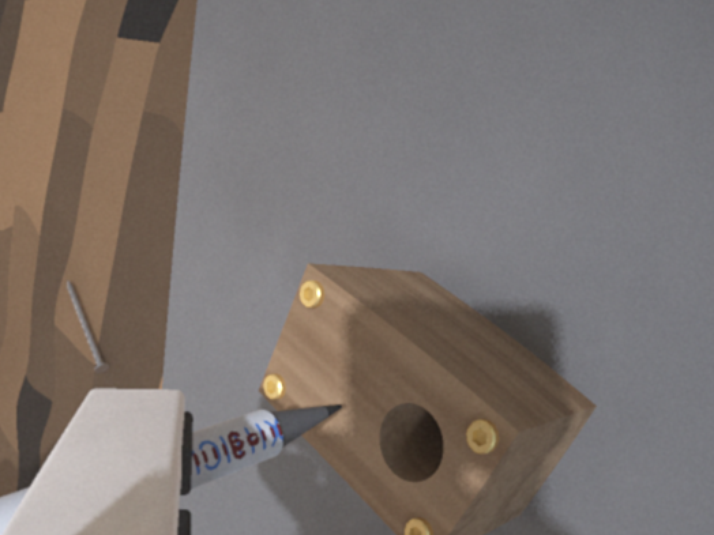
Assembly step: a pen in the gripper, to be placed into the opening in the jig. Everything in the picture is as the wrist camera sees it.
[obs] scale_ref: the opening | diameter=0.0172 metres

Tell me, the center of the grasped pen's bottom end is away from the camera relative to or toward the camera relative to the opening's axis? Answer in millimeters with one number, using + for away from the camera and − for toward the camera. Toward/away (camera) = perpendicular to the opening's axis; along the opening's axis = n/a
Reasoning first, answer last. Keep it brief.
Leading end at [340, 406], opening at [410, 443]
Gap along the axis ≈ 6.5 mm
Pushed straight in, it lands at [359, 403]
Its miss has a component of 41.9 px away from the camera
Scale that way ≈ 3.5 px/mm
Offset = 41.9 / 3.5 = 12.0 mm
Answer: 12.0
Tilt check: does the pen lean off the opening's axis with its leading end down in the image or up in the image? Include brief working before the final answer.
Leading end at [340, 406]
30 mm back along its center line: [234, 444]
If it were straight, that would be at [234, 424]
The difference has a component of 19.8 px down in the image
At about 5.25 px/mm, that's 19.8 / 5.25 = 3.8 mm
Its back end leans asin(3.8 / 30) = 7° that way, so its leading end points up in the image
Answer: up
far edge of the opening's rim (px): [380, 448]
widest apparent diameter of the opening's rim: 80 px
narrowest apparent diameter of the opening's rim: 63 px
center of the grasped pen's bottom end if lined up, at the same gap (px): [392, 447]
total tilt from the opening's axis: 8°
